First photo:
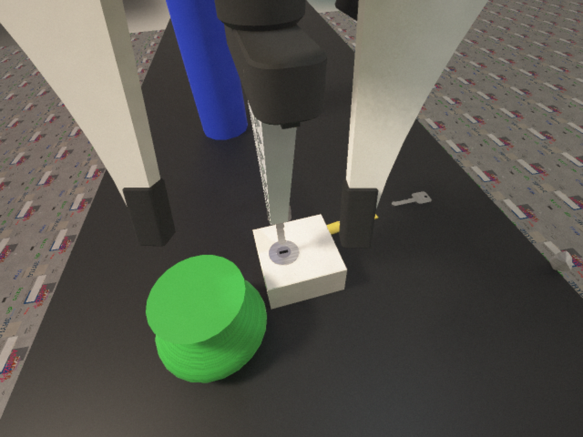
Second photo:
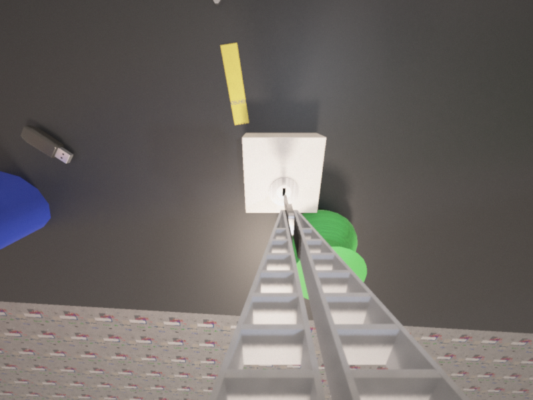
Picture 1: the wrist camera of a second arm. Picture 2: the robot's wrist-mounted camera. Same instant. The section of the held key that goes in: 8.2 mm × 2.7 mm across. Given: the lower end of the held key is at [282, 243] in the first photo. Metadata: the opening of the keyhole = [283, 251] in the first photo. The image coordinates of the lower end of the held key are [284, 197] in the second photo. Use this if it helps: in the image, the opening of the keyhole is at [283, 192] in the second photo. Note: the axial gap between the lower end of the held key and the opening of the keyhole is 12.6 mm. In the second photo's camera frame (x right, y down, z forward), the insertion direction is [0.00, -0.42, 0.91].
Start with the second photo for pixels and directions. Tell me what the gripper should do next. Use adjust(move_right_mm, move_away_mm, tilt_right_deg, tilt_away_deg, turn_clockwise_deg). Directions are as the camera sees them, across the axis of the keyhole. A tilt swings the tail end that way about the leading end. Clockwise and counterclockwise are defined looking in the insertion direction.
adjust(0.1, 0.2, 0, 0, 0)
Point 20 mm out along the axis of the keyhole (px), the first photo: [282, 239]
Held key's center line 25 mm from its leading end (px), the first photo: [280, 226]
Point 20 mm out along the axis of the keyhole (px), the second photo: [285, 200]
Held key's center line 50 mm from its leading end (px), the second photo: [290, 226]
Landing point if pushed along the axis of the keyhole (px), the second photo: [283, 191]
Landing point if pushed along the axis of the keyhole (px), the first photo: [283, 251]

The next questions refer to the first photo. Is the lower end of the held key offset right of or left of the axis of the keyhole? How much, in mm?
Right, 0.1 mm
